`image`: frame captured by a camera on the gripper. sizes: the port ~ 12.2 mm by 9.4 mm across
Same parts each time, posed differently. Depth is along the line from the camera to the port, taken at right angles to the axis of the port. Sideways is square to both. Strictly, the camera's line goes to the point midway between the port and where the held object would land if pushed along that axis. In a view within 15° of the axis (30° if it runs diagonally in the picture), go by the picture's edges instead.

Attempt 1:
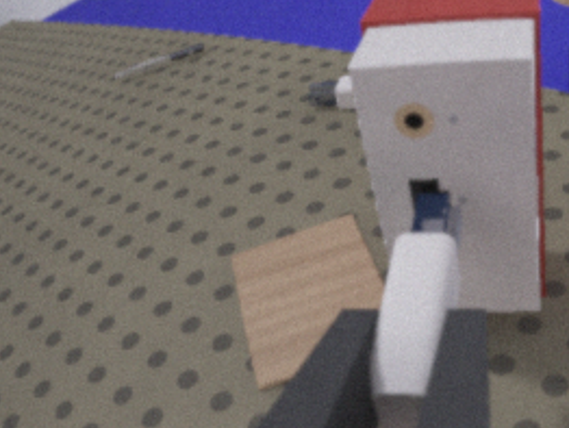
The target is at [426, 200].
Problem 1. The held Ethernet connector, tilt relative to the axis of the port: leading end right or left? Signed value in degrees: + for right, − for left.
0
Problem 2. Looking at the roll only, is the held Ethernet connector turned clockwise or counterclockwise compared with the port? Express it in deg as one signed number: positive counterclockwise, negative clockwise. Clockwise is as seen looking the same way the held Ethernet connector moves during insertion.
-1
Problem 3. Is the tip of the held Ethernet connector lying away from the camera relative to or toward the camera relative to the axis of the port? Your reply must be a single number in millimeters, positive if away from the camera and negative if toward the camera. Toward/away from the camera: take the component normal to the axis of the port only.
-4.8
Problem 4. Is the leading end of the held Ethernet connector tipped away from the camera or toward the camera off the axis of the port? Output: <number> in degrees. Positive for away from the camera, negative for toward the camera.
0

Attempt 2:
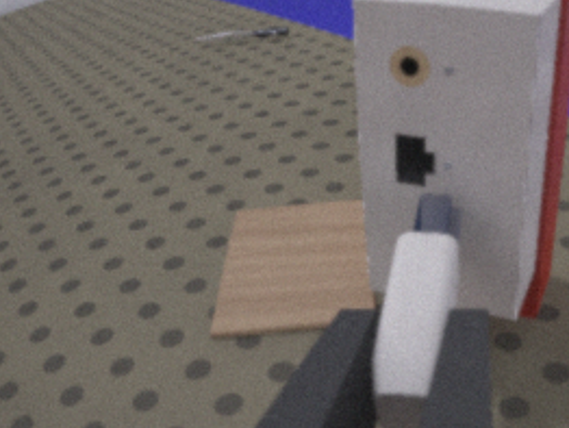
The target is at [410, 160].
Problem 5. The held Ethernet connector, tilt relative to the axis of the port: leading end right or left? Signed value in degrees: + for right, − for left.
-15
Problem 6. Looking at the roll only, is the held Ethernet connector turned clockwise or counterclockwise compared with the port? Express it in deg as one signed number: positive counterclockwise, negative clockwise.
-2
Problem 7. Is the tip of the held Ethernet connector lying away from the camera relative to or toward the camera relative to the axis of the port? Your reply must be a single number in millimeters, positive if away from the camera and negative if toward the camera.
4.9

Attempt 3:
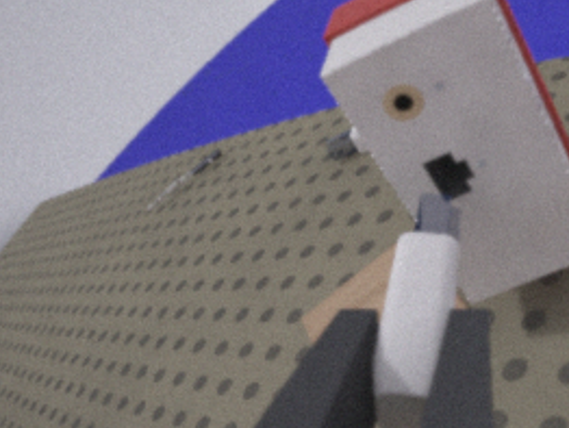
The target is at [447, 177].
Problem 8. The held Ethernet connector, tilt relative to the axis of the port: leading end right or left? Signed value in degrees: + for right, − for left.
8
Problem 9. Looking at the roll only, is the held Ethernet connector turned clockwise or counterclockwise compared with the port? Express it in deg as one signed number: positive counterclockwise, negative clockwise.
-29
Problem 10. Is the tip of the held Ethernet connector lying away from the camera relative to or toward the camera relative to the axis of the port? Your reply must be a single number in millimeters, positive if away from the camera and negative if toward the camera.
2.5
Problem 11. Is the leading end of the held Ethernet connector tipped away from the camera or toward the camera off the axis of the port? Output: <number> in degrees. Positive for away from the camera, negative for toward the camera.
-3

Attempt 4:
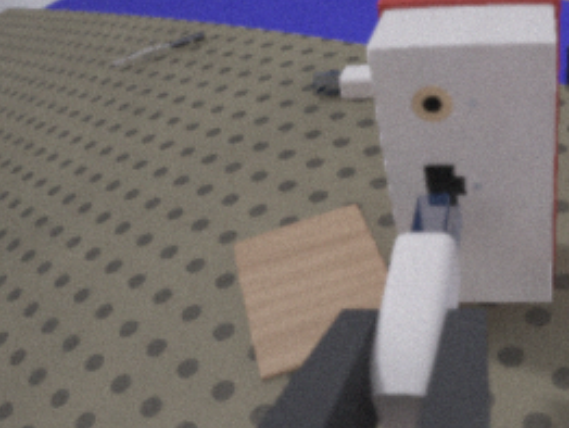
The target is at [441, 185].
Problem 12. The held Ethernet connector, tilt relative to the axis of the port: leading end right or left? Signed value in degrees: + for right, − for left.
0
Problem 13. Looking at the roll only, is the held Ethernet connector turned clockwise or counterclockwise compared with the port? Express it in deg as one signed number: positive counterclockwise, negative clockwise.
0
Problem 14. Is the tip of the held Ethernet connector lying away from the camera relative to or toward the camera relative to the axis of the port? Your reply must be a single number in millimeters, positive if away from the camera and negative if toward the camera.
0.0
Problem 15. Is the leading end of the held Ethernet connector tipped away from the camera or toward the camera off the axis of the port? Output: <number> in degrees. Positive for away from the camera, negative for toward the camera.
0

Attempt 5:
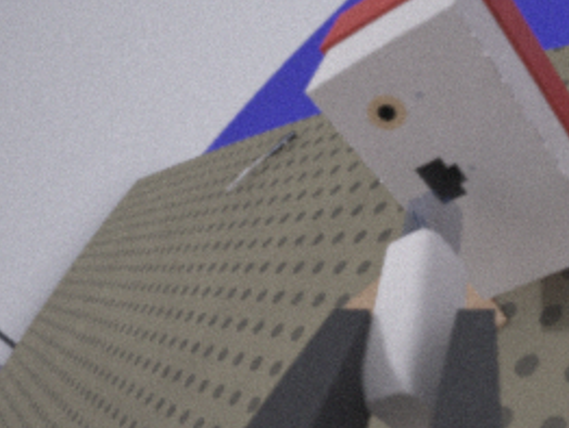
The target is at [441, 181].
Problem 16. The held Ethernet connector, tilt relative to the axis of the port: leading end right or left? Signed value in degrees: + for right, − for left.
0
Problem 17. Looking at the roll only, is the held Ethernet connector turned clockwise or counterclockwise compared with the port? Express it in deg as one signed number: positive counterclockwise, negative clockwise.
0
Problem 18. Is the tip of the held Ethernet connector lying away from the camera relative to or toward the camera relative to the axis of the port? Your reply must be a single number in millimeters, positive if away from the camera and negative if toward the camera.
-0.2
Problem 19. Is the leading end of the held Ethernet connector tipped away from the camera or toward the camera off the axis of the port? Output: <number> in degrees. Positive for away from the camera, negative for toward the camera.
0
